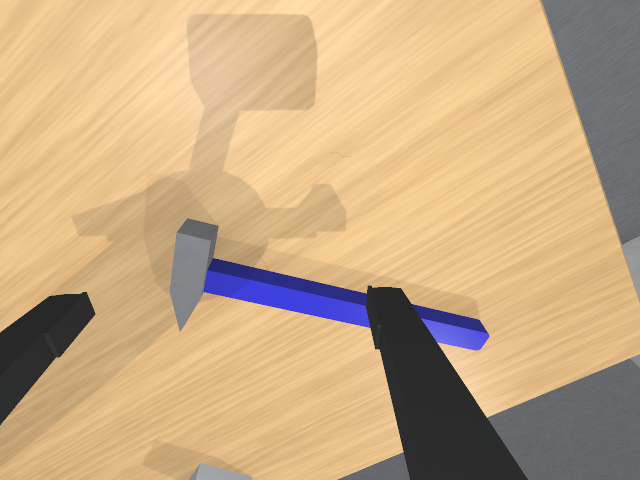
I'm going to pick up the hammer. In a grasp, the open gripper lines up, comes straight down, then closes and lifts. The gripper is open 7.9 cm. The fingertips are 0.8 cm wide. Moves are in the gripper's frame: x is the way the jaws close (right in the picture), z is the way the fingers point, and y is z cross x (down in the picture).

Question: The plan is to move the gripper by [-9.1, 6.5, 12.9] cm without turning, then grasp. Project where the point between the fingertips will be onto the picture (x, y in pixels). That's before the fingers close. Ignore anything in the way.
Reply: [149, 261]

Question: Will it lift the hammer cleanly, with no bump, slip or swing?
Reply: No

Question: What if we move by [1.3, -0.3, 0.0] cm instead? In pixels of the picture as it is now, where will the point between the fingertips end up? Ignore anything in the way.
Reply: [274, 290]

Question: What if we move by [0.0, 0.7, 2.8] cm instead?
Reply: [248, 268]

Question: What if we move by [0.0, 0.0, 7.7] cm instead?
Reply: [262, 200]

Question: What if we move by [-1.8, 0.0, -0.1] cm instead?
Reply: [164, 304]

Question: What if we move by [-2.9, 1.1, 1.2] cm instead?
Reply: [154, 305]

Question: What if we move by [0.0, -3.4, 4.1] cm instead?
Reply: [241, 148]

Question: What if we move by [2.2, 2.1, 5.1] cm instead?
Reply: [309, 263]

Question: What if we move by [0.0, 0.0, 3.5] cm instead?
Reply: [249, 241]
